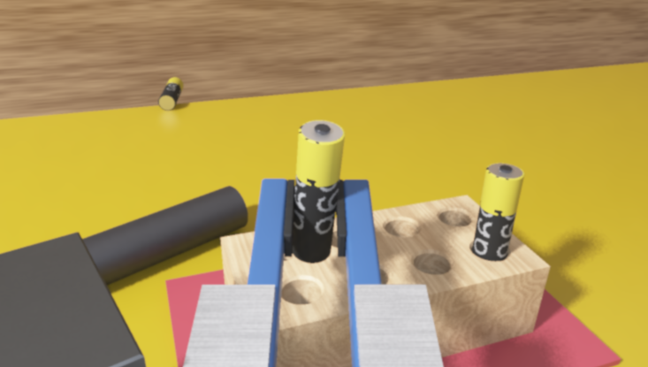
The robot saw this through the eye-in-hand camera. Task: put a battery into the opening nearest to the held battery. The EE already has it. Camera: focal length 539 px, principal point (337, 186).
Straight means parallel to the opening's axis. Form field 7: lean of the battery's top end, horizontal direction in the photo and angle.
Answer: Right, 3.5°
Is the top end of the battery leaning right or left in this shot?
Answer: Right.
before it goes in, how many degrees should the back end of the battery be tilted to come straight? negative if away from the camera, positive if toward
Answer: -8.1°
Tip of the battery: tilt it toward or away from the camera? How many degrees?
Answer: Toward, 8.1°
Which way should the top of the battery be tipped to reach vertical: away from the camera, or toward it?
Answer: away
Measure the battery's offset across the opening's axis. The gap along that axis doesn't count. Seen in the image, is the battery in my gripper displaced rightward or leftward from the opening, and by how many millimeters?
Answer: Rightward, 4 mm
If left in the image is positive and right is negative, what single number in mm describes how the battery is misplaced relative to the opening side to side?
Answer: -4 mm
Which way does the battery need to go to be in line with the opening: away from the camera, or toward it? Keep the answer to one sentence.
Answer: It needs to go toward the camera.
